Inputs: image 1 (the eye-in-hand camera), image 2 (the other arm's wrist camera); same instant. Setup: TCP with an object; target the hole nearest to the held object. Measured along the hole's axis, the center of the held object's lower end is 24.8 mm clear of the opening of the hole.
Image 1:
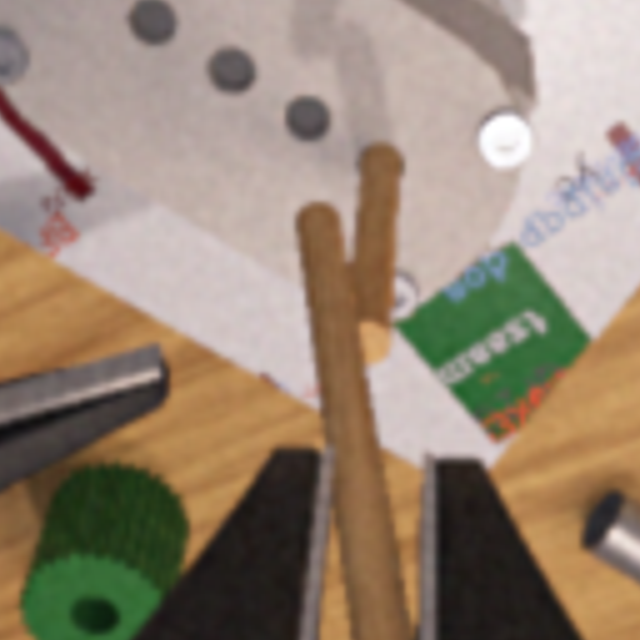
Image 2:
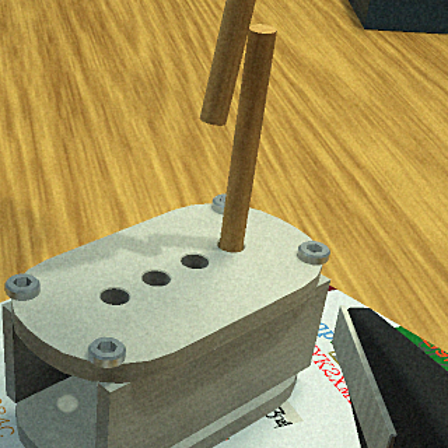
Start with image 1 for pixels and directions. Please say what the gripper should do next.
Tilt the object's back end 9 deg left and 4 deg toward the camera, pivoting on its tip. Shift the object 2.6 mm left and 0.6 mm away from the camera. Then slide it straight in.
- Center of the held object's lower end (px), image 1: (318, 221)
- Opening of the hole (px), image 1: (307, 119)
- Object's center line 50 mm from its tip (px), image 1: (373, 578)
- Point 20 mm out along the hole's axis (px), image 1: (293, 201)
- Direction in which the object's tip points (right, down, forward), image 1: [-0.12, -0.69, 0.72]
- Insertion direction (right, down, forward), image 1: [0.02, -0.62, 0.78]
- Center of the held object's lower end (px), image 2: (212, 121)
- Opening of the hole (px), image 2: (194, 260)
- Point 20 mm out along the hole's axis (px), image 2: (207, 155)
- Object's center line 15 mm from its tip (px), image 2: (235, 24)
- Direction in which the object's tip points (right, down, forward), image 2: [-0.17, 0.82, 0.55]
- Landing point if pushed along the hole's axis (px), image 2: (197, 253)
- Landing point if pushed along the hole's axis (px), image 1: (332, 117)
